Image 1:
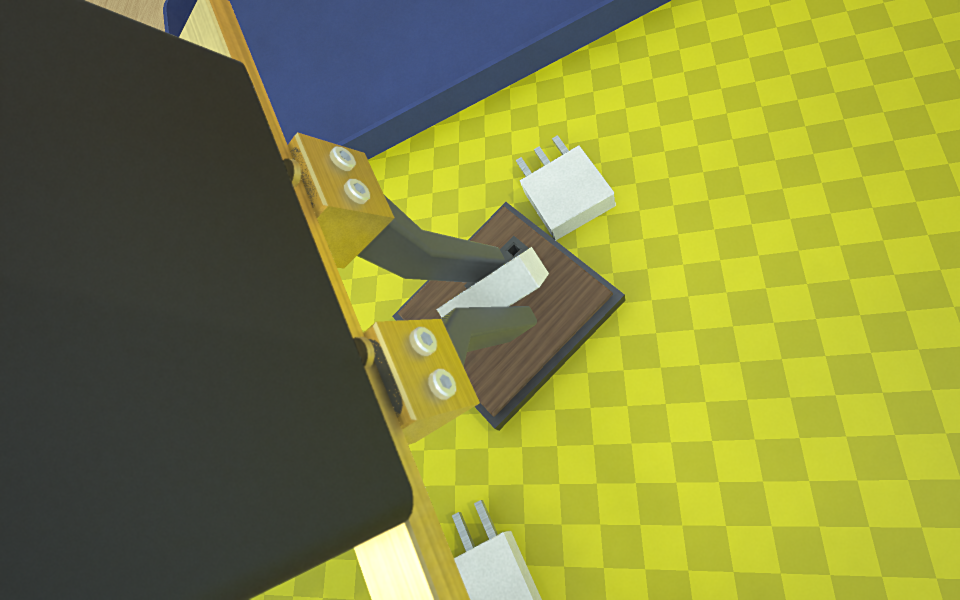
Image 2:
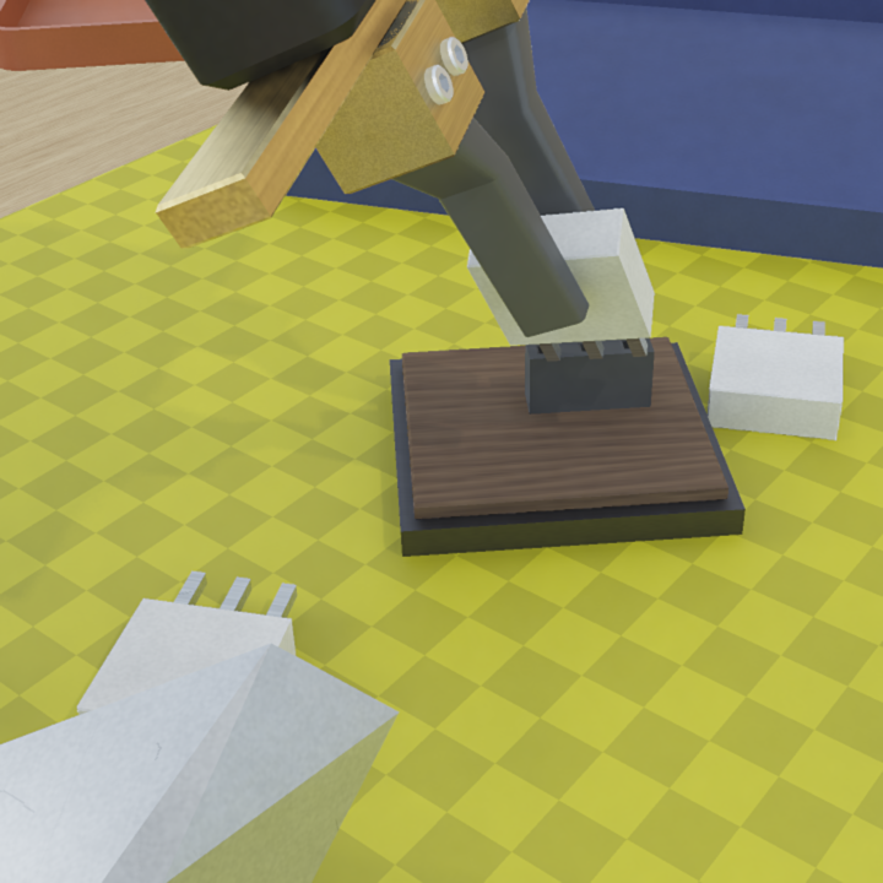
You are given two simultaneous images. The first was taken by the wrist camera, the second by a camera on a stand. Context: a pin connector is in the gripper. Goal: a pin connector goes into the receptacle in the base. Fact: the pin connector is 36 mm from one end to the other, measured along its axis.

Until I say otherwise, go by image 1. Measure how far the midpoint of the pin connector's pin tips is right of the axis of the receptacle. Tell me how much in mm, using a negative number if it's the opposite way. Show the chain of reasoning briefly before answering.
Tip at [510, 277], receptacle at [496, 267]
Gap along the axis ≈ 3.1 mm
Pushed straight in, it lands at [513, 281]
Its miss has a component of 16.6 px right
Scale that way ≈ 3.04 px/mm
Offset = 16.6 / 3.04 = 5.5 mm
Answer: 5.5
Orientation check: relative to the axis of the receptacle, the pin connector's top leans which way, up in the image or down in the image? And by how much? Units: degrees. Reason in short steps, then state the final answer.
Tip at [510, 277]
30 mm back along its center line: [491, 294]
If it were straight, that would be at [483, 233]
The difference has a component of 54.4 px down in the image
At about 3.52 px/mm, that's 54.4 / 3.52 = 15.5 mm
Its top leans asin(15.5 / 30) = 31° that way, so its tip points up in the image
Answer: Down, 31°
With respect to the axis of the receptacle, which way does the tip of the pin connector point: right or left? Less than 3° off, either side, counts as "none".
none
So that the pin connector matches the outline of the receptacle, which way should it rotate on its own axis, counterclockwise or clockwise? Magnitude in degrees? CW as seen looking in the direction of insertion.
Counterclockwise, 17°
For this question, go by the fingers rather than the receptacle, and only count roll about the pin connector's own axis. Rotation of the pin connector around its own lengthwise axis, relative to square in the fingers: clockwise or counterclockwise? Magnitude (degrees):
Counterclockwise, 1°
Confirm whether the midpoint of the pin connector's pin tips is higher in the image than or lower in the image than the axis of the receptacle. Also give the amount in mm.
Lower, 5.8 mm
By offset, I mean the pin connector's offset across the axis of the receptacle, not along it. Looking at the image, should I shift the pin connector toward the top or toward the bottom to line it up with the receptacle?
Shift it toward the top of the image.
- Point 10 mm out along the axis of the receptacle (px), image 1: [487, 253]
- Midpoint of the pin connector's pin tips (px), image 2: [596, 353]
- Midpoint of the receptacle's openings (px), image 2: [589, 345]
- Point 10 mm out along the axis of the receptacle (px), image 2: [590, 298]
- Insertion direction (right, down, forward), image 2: [0.03, 0.82, 0.57]
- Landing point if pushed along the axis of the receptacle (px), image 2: [596, 367]
